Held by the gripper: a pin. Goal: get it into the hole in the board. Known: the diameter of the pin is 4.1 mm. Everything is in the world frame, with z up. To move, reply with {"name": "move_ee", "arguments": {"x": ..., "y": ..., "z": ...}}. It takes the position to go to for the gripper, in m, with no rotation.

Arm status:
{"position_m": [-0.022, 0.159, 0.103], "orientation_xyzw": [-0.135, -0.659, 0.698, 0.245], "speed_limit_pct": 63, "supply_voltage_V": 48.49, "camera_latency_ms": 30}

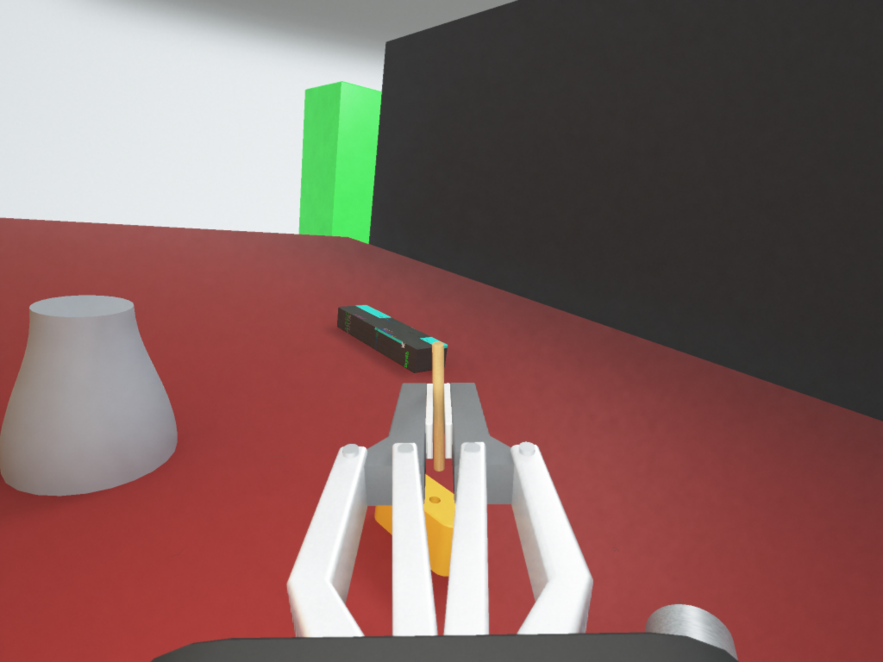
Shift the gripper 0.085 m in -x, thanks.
{"name": "move_ee", "arguments": {"x": -0.107, "y": 0.159, "z": 0.103}}
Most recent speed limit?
63%
